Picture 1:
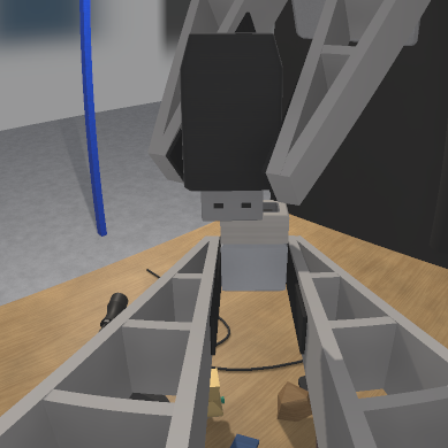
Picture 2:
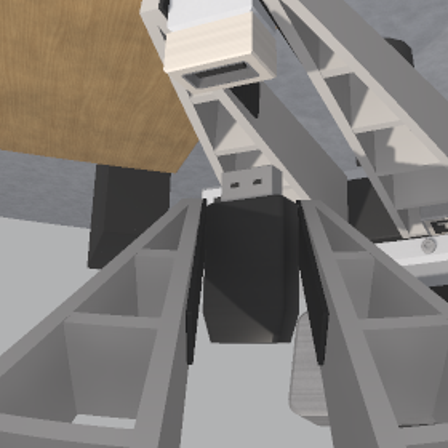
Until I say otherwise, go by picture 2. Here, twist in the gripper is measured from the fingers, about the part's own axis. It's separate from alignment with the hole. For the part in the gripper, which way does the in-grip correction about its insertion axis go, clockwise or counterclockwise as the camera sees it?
clockwise
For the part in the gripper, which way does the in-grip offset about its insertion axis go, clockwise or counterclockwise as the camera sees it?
counterclockwise
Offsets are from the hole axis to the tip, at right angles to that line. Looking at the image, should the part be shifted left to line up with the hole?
Yes
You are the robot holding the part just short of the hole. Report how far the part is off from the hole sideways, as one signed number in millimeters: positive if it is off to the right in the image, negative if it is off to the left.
+6.4 mm
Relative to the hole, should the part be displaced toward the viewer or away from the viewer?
Toward the viewer
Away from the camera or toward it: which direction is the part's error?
Away from the camera.
